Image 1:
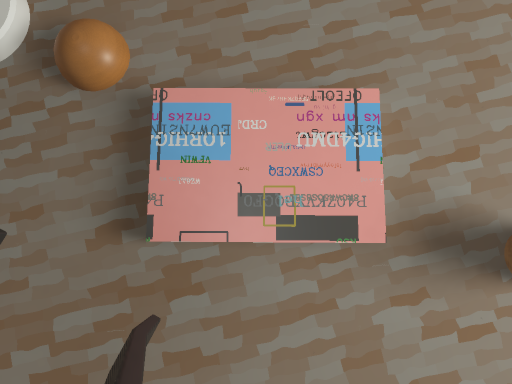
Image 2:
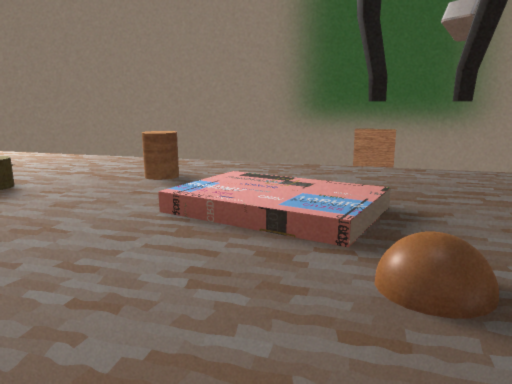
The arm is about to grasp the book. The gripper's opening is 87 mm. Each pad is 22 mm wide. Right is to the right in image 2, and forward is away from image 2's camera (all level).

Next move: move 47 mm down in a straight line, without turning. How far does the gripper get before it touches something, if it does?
All the way
